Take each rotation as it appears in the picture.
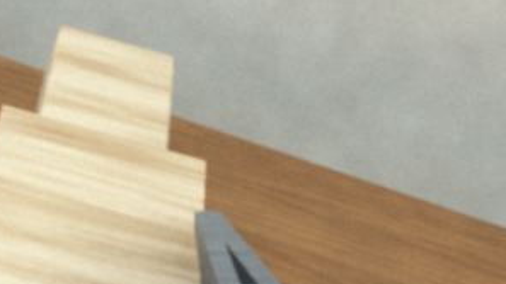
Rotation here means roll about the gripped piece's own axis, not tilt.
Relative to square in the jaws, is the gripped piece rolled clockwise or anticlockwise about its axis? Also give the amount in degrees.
Clockwise, 16°

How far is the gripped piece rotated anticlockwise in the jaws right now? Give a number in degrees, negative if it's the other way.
-16
